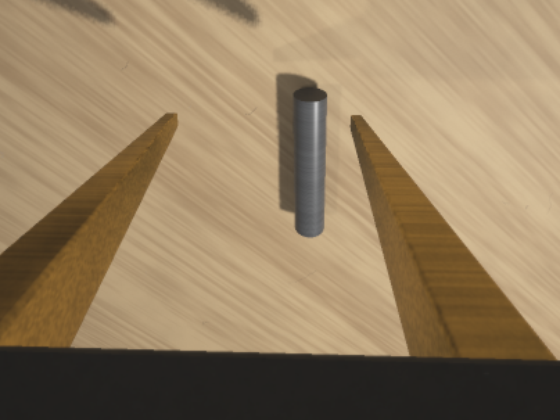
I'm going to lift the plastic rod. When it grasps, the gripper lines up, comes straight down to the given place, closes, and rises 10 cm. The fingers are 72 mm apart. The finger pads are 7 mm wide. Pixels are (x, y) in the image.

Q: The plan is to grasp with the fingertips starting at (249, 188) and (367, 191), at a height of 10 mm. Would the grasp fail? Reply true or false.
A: false
